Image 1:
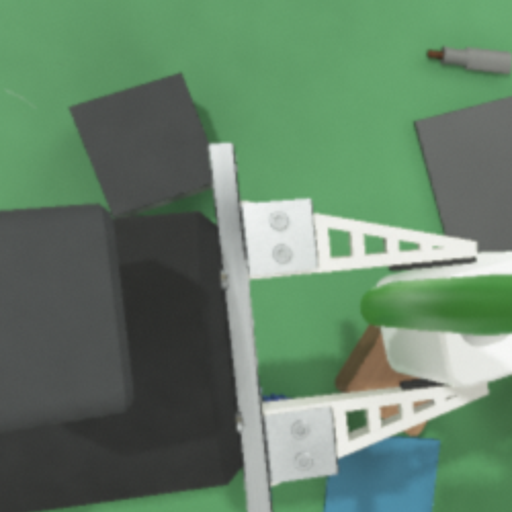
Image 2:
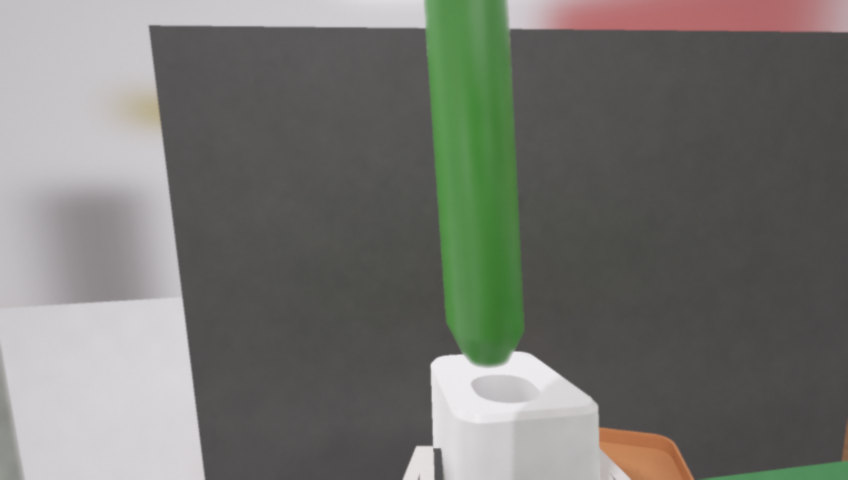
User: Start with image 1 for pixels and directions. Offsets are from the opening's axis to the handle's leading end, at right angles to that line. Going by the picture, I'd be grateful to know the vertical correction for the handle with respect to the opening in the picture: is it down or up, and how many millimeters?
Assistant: Down, 1.2 mm

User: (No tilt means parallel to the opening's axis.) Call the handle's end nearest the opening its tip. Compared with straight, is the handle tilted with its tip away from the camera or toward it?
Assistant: It's tilted with its tip away from the camera.

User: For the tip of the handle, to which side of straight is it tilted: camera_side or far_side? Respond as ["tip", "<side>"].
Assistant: ["tip", "far_side"]

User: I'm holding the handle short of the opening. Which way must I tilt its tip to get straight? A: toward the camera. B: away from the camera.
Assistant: A

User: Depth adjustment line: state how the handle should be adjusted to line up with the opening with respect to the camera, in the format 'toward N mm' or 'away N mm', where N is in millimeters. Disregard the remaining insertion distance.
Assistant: away 34.0 mm

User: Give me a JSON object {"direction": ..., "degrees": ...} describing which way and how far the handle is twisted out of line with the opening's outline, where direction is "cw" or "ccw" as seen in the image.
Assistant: {"direction": "ccw", "degrees": 5.5}
